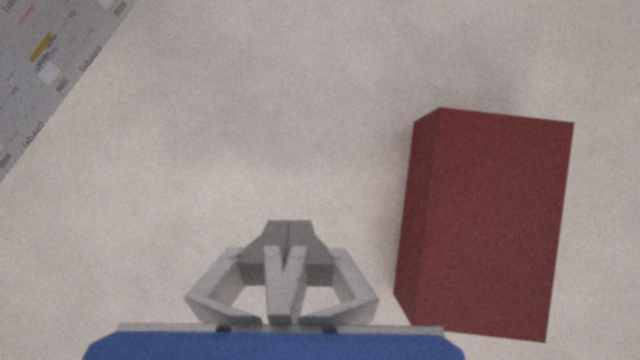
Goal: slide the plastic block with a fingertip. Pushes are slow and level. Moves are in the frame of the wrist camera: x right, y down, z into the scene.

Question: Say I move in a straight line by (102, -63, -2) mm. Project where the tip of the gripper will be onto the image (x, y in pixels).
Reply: (514, 95)

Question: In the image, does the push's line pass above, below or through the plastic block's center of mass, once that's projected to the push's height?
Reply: Above it

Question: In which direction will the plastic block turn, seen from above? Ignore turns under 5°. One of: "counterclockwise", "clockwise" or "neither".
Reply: clockwise

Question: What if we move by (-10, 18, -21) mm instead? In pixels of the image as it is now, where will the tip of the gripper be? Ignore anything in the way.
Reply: (260, 288)

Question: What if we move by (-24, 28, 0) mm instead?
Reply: (240, 293)
